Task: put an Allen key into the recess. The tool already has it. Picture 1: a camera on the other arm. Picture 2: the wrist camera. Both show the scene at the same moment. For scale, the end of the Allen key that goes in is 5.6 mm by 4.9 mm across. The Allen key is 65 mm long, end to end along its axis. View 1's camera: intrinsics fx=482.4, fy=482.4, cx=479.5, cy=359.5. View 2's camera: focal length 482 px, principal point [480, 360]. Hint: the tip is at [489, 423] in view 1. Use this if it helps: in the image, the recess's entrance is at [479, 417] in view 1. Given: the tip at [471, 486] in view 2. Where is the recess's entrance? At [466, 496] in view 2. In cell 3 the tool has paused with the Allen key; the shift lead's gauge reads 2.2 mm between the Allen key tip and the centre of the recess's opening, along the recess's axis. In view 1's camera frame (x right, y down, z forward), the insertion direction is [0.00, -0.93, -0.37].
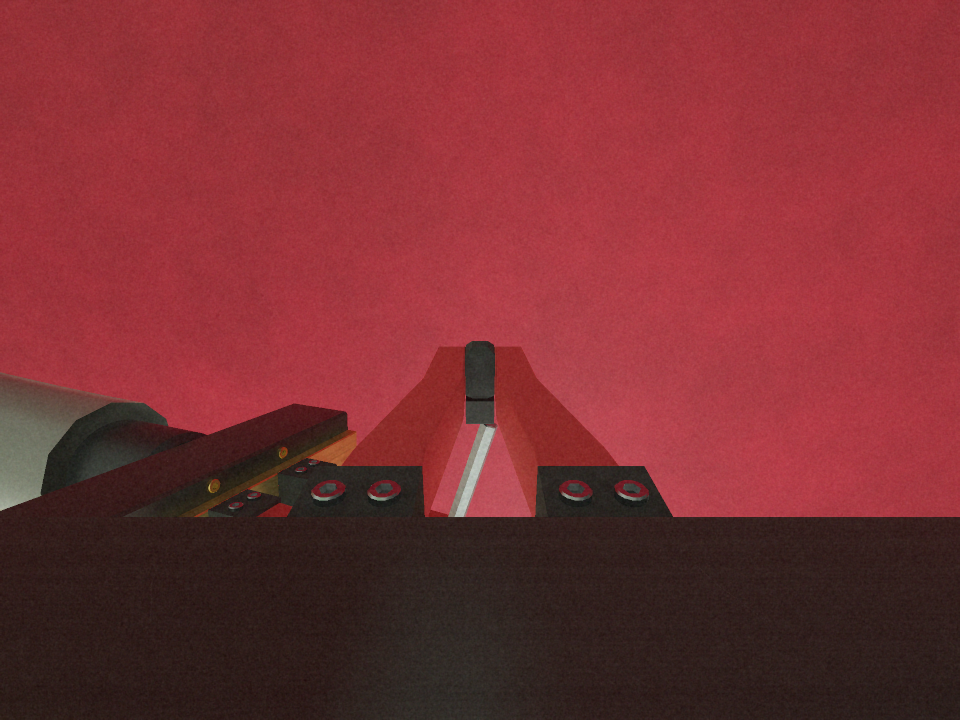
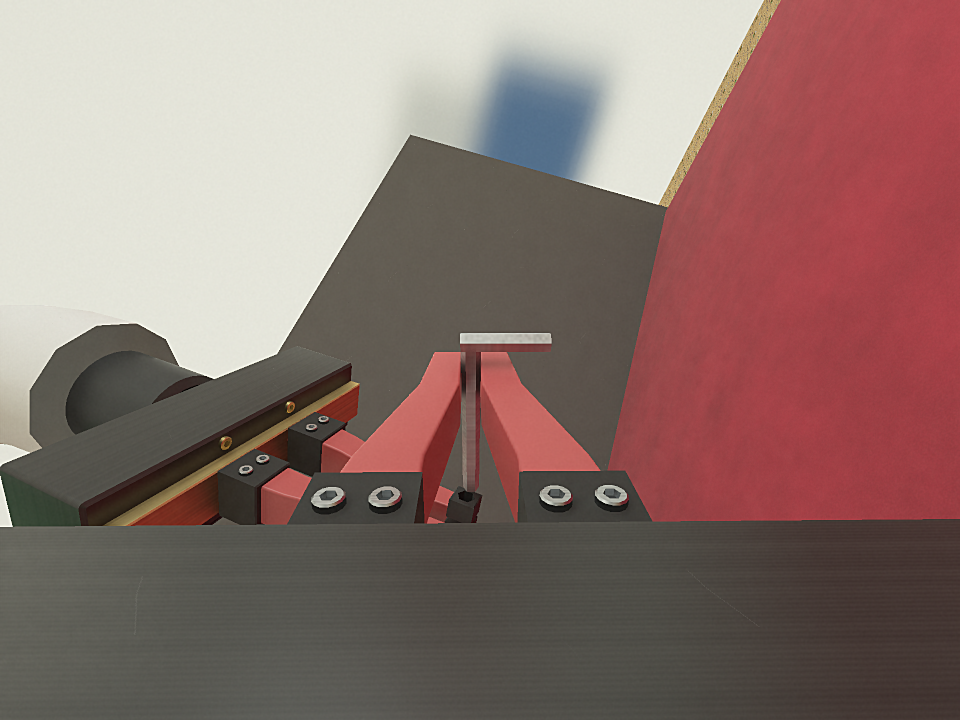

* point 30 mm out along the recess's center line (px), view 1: [479, 497]
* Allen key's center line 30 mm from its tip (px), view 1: [461, 502]
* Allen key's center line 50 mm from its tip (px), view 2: [470, 376]
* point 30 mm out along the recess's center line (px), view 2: [481, 421]
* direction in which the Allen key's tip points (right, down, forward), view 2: [-0.01, 0.80, 0.61]
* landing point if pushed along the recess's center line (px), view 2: [469, 491]
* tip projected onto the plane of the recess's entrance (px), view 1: [489, 416]

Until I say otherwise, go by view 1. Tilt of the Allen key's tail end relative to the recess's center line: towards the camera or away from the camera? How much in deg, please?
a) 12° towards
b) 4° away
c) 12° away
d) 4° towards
d

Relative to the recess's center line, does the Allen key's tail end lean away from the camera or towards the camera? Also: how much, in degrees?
towards, 4°

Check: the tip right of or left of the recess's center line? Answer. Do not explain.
right

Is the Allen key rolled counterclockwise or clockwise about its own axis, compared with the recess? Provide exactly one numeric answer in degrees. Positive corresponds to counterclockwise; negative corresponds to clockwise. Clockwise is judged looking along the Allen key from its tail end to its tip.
23

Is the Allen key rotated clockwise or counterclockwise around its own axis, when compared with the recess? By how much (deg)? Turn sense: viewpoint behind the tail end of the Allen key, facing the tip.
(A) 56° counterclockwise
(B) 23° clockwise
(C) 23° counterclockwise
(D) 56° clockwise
C

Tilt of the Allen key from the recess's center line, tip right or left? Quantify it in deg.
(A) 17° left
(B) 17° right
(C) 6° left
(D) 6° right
B
